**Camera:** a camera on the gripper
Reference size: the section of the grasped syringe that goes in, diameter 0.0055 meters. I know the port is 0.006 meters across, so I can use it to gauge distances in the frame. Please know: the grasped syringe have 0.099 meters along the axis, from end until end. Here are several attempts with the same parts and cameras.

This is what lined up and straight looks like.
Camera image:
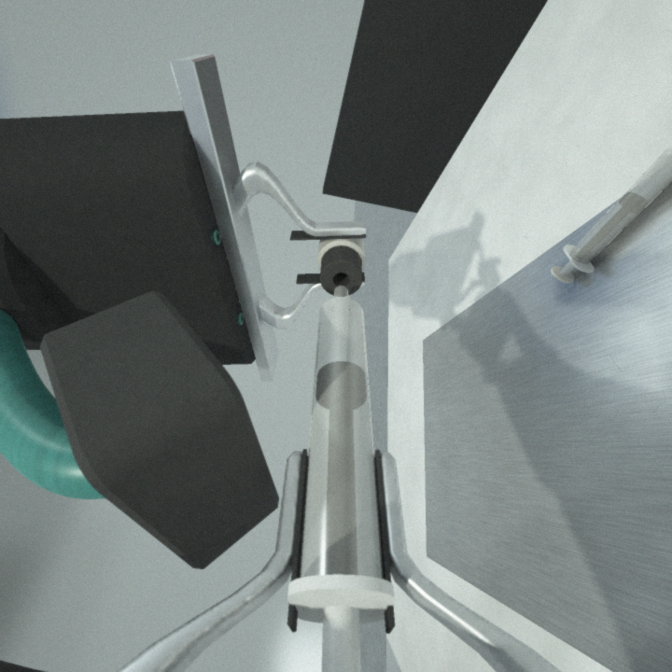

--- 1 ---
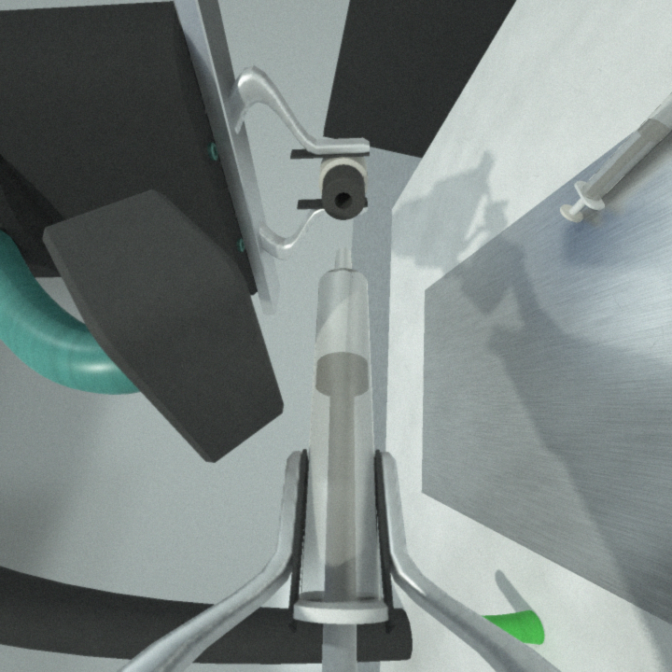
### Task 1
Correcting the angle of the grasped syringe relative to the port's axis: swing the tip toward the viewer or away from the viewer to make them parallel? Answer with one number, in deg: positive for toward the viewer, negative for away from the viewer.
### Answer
-8
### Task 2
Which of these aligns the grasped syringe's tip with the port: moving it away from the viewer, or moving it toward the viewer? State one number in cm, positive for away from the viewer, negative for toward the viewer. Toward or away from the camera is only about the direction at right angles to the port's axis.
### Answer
-0.3
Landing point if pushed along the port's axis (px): (343, 209)
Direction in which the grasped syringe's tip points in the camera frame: [0.02, -0.84, 0.53]

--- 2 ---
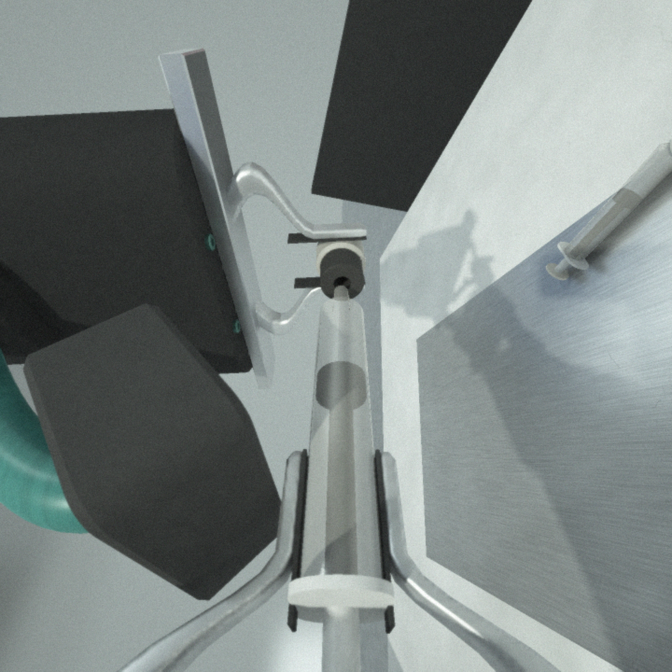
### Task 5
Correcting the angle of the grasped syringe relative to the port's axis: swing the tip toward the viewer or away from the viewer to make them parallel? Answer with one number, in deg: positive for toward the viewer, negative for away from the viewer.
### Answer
0
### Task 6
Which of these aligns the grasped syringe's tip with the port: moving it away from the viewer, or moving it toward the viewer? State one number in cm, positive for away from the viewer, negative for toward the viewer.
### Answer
-0.2
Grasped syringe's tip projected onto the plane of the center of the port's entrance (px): (341, 287)
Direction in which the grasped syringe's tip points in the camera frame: [0.01, -0.68, 0.73]

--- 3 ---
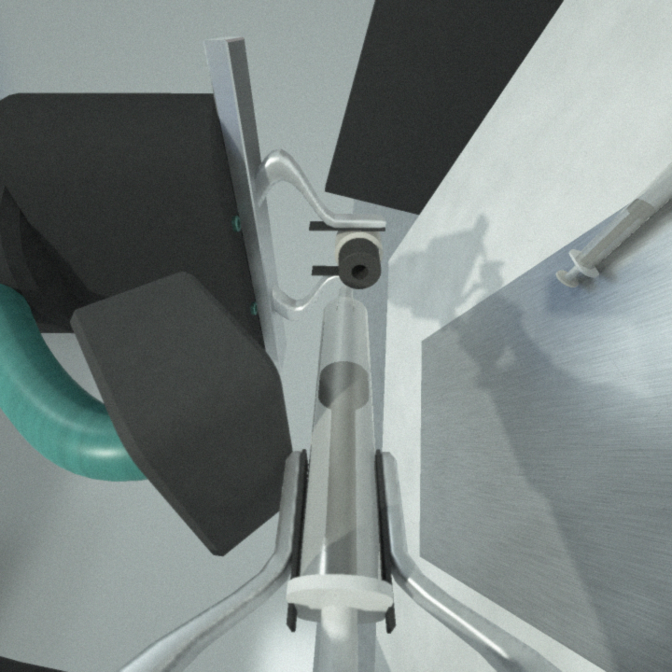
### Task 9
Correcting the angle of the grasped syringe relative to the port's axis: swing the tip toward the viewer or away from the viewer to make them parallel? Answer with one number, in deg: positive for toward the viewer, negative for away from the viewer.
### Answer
0
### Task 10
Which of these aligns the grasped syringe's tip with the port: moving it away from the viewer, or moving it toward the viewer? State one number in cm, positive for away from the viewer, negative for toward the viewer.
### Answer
-0.2
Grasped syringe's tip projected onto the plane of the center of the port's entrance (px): (345, 277)
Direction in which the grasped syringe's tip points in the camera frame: [0.03, -0.68, 0.73]

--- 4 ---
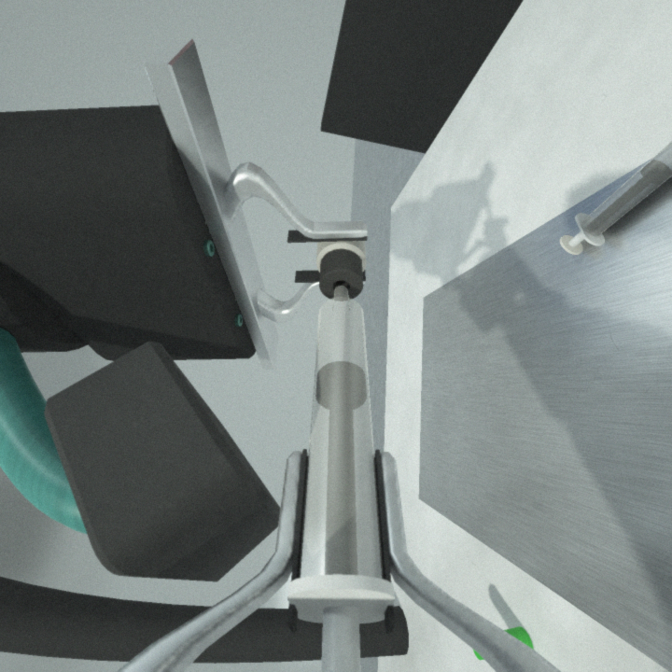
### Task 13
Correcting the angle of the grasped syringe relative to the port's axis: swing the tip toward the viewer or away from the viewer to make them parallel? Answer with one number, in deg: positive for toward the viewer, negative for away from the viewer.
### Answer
10
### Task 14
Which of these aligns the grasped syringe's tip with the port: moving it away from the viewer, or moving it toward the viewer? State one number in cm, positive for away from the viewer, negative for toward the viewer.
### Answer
0.0
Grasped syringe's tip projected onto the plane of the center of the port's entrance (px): (341, 286)
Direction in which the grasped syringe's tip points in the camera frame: [0.01, -0.68, 0.73]

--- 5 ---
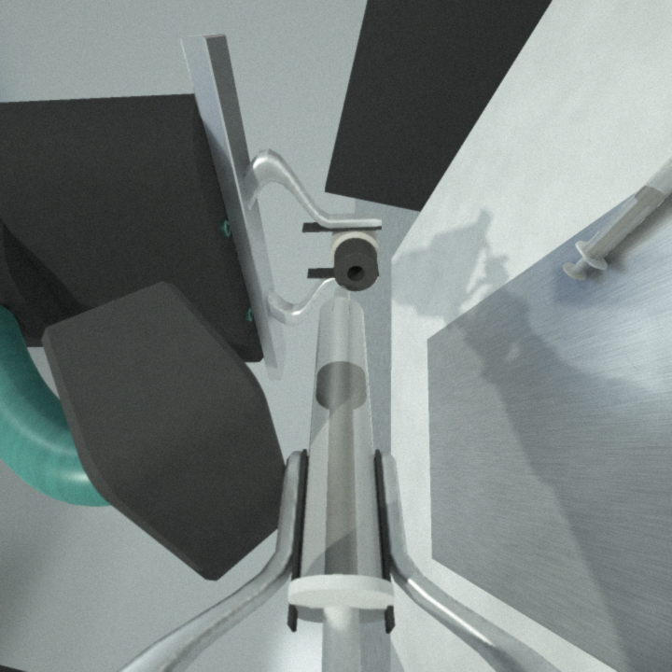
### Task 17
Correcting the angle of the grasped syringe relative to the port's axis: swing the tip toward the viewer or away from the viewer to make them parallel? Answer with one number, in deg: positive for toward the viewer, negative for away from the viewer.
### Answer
0
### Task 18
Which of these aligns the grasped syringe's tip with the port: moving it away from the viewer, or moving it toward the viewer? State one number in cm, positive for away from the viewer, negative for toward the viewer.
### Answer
-0.4
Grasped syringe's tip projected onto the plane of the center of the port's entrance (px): (341, 284)
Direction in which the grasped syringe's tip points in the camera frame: [0.01, -0.68, 0.73]

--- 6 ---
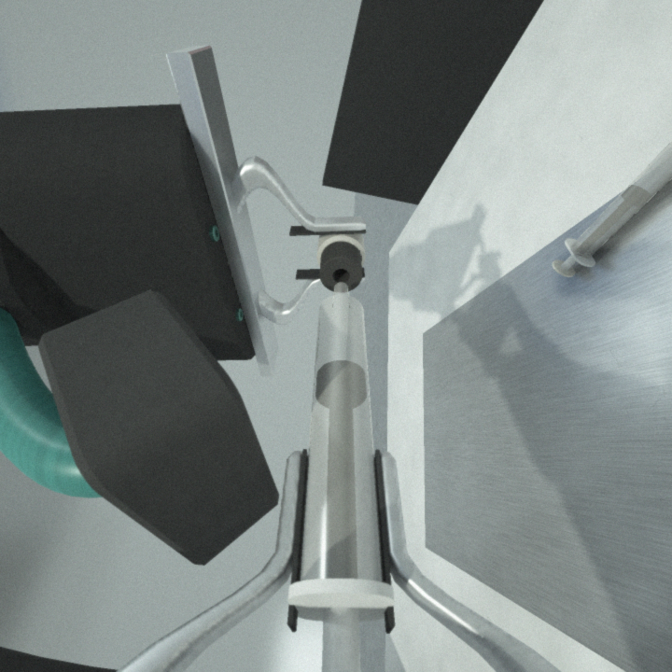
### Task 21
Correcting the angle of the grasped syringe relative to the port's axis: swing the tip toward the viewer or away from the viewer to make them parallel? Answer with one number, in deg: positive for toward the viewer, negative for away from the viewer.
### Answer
0
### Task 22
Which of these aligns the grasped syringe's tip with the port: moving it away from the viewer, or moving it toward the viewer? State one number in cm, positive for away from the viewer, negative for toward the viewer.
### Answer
0.0
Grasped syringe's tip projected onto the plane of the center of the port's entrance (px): (341, 275)
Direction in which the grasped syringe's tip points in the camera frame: [0.01, -0.70, 0.72]
